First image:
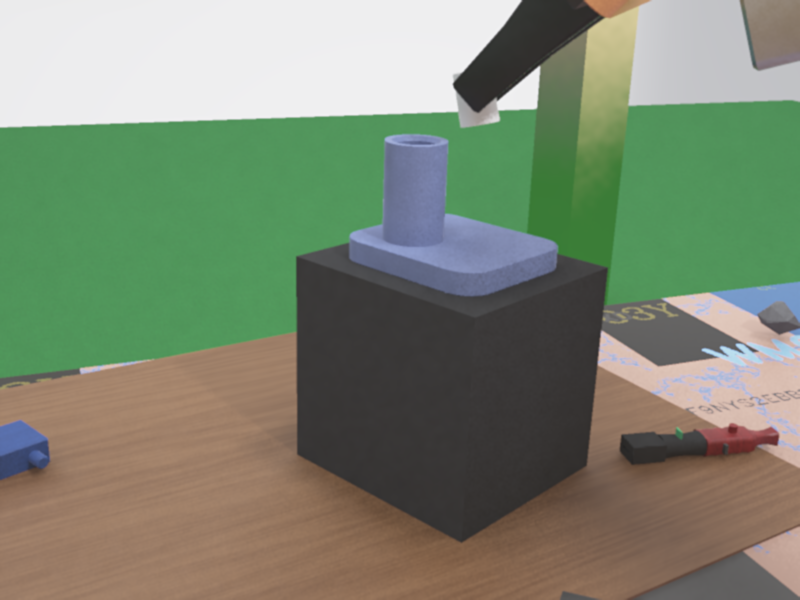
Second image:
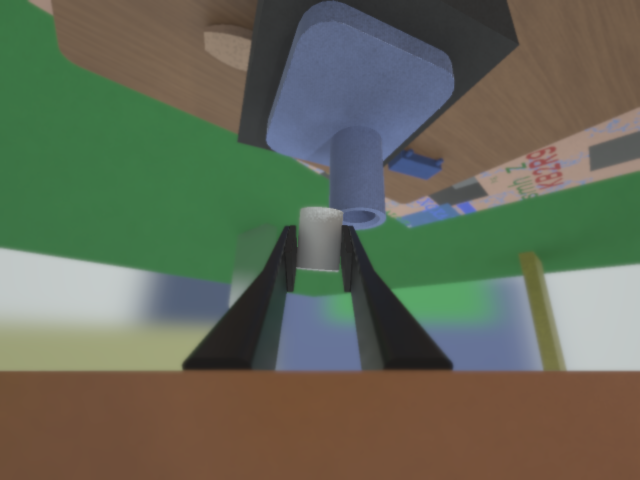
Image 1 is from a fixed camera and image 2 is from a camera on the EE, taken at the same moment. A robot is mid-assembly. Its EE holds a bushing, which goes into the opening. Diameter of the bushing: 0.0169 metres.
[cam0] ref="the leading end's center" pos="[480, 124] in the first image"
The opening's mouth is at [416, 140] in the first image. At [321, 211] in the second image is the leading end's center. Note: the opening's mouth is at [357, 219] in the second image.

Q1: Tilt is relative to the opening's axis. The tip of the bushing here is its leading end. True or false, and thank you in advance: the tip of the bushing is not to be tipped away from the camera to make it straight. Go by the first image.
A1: False

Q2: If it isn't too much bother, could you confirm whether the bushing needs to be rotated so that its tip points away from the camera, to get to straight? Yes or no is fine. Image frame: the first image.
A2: Yes

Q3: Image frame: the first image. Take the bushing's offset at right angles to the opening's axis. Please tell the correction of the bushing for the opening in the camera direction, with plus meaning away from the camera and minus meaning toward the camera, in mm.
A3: -8.9 mm

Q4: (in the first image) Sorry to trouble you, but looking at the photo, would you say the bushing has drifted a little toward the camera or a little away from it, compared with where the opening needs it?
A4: away
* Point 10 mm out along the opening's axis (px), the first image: [417, 116]
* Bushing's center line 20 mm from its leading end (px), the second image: [317, 262]
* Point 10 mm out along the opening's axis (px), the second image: [357, 239]
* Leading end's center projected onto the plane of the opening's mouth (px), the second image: [322, 196]
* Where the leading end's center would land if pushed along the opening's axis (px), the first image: [479, 139]

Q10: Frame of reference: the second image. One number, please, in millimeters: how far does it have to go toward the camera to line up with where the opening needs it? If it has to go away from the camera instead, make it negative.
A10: -23.8 mm

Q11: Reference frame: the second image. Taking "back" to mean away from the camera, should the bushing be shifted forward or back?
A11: back
